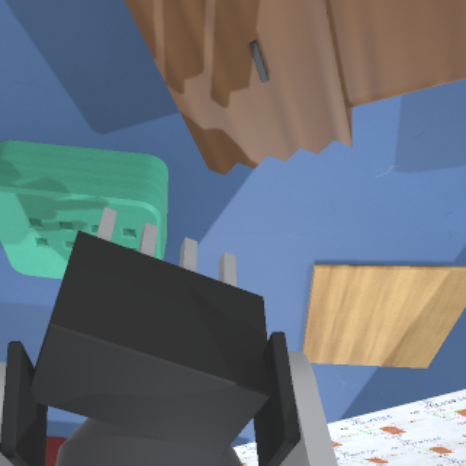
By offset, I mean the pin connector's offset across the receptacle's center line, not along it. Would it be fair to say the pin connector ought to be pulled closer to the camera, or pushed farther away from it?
pushed
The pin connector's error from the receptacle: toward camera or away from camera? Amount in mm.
Toward camera, 32.6 mm.
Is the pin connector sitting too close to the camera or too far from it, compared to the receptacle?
Too close
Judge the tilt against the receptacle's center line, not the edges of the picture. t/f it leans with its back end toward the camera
true
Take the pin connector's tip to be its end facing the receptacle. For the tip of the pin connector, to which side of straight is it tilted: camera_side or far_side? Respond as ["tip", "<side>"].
["tip", "far_side"]
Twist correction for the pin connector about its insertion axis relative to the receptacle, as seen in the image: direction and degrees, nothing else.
counterclockwise 18.8°
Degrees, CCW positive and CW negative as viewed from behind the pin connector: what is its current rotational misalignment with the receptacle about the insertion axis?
-18.8°
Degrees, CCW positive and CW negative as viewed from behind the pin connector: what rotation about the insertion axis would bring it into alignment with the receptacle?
18.8°
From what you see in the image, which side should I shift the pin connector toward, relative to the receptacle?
The left
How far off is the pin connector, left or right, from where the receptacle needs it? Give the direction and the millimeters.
17.6 mm right
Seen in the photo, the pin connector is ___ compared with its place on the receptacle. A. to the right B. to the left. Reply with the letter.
A
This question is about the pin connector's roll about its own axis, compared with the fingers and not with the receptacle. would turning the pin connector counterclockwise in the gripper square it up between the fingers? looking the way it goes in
yes
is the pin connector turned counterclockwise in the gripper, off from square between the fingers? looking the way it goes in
no
